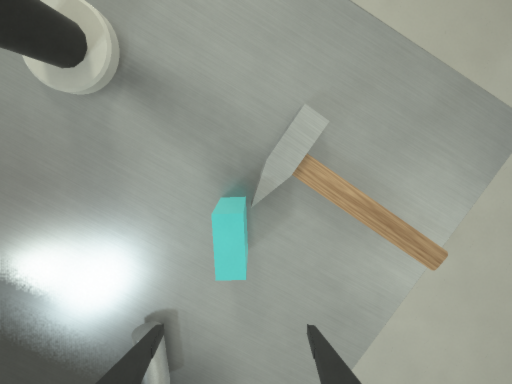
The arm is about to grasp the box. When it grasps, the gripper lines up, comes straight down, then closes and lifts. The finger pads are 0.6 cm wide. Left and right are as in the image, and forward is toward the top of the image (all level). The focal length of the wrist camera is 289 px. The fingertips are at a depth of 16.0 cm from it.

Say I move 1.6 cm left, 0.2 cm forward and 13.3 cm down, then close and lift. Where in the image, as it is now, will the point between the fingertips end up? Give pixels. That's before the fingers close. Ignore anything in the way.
(227, 240)

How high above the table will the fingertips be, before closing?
4.6 cm

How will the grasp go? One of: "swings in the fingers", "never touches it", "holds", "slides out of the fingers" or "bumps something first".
holds
